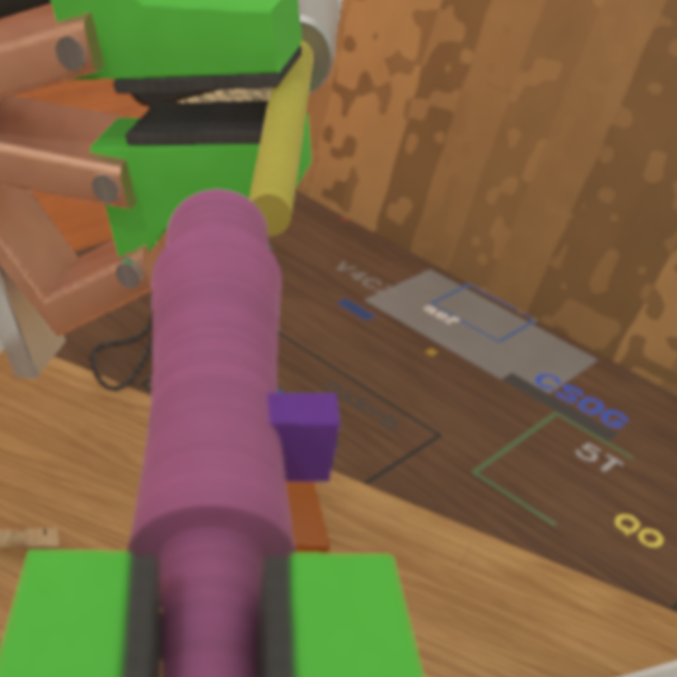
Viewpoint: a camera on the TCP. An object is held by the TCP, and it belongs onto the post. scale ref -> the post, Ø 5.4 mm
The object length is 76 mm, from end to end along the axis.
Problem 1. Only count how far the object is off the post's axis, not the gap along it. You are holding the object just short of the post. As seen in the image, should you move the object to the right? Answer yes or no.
Yes
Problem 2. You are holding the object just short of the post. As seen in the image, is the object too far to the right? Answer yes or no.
No
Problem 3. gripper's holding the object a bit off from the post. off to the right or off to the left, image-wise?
to the left
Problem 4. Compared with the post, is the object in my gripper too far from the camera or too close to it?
It's too close to the camera.
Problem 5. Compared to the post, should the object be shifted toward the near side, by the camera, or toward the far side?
Toward the far side, 0.7 mm.
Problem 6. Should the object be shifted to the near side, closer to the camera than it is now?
No
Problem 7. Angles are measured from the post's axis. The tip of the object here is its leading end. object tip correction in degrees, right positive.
7
